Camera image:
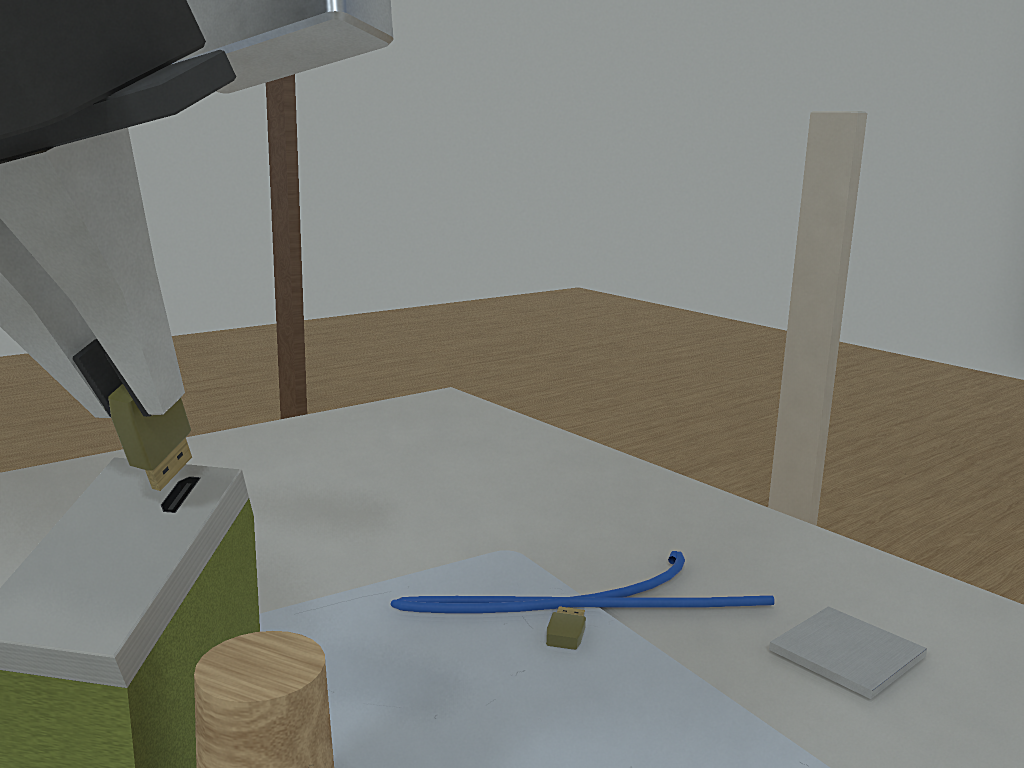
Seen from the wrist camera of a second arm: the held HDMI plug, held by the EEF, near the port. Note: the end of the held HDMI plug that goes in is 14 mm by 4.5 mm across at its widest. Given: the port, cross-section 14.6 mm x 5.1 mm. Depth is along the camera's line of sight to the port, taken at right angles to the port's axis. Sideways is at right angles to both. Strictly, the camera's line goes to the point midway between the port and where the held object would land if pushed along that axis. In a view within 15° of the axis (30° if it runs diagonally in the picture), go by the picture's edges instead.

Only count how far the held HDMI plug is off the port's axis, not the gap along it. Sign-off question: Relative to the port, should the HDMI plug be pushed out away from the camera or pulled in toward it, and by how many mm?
Out away from the camera, 1 mm
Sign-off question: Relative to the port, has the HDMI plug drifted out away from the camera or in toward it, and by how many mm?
In toward the camera, 1 mm
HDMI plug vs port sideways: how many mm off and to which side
1 mm, left
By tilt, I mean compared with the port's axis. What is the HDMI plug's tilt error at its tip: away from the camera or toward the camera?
The tip is off by 4° away from the camera.
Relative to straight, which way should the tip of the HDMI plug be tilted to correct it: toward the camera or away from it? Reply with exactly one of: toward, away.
toward
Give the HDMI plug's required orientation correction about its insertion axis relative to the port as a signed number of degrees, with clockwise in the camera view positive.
-10°
